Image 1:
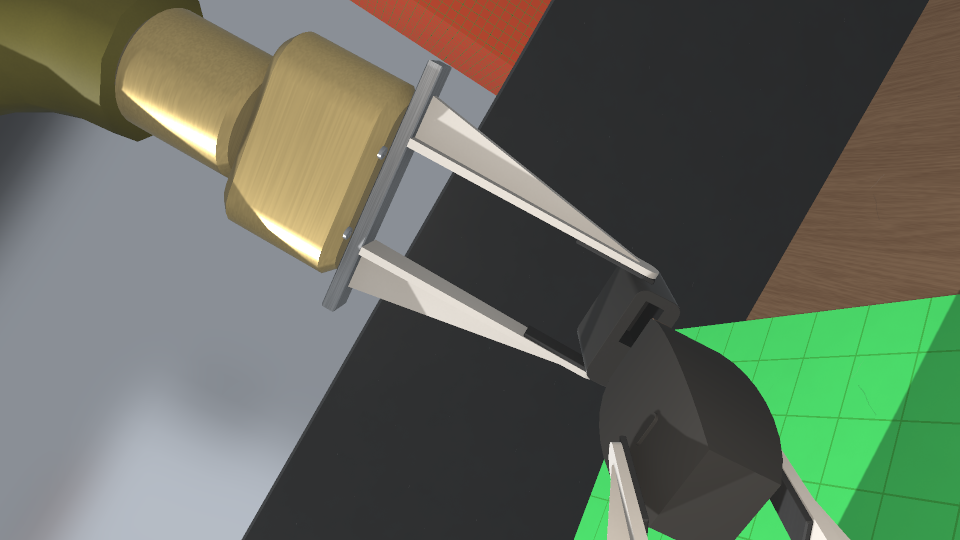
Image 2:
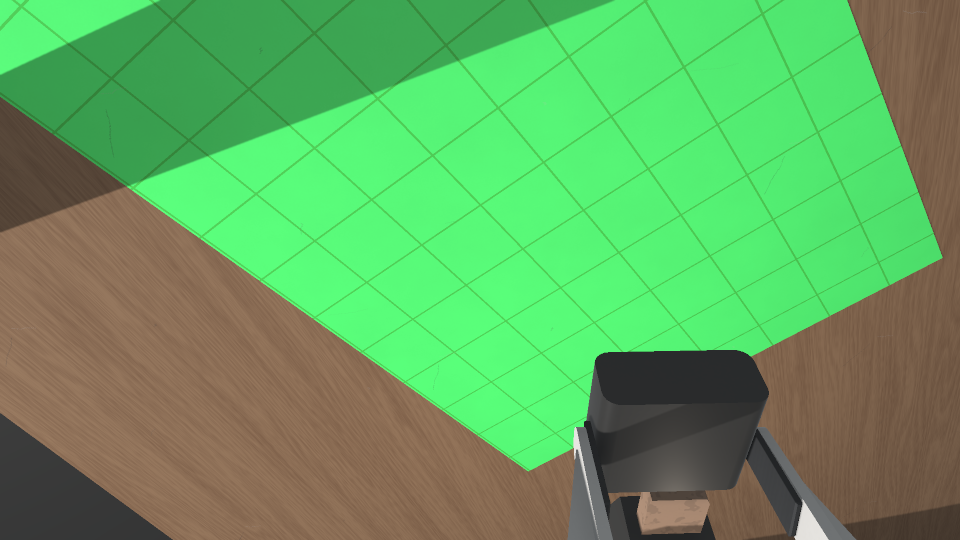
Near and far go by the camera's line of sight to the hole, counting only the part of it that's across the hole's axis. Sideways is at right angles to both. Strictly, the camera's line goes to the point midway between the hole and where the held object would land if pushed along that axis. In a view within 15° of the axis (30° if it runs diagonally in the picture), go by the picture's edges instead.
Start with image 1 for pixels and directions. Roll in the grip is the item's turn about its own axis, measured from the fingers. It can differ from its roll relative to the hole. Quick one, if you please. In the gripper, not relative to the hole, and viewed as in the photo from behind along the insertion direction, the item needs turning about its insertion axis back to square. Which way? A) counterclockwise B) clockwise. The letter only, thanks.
A
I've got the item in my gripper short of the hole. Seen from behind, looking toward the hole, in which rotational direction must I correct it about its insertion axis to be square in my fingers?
Counter-clockwise
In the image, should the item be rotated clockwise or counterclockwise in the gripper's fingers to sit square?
counterclockwise
